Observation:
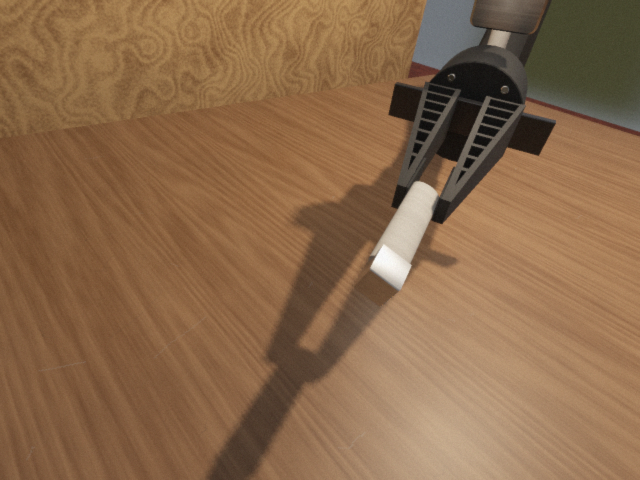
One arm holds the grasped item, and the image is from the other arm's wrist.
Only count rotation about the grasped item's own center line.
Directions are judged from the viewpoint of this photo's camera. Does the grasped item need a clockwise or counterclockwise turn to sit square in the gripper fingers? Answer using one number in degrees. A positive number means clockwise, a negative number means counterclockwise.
-21

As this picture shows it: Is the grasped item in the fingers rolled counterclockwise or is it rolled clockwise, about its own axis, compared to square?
clockwise

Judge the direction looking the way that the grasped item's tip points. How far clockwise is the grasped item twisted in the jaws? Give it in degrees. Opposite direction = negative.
-21

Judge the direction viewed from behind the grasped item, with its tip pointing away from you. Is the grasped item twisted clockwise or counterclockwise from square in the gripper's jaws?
counterclockwise
